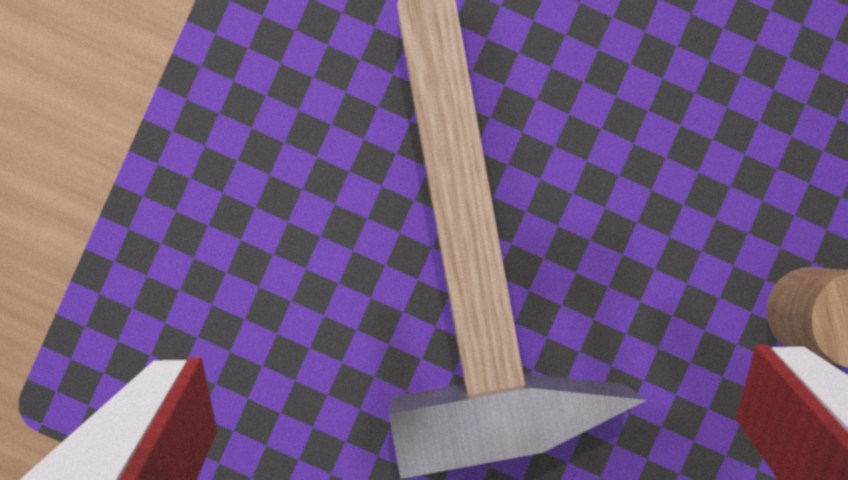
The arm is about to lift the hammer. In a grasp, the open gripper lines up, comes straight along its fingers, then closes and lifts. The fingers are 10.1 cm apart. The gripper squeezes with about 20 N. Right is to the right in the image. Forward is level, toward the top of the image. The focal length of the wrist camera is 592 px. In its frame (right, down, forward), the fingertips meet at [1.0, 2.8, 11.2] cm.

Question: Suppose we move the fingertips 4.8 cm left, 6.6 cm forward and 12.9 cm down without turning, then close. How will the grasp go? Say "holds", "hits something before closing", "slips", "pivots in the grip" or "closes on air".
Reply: hits something before closing

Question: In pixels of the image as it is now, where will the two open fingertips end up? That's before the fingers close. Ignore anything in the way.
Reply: [204, 147] and [453, 142]

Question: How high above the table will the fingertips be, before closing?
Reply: 0.9 cm

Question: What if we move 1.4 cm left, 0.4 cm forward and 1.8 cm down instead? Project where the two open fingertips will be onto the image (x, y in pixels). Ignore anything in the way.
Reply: [175, 353] and [635, 344]

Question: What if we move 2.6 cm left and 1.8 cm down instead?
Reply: [120, 374] and [578, 364]

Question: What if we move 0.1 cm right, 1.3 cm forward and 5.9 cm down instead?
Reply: [287, 296] and [635, 289]

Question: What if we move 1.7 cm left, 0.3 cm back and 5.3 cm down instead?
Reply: [216, 354] and [577, 346]

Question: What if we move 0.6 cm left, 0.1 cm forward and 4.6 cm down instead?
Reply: [247, 343] and [626, 335]

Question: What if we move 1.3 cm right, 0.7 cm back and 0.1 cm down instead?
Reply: [279, 431] and [805, 419]
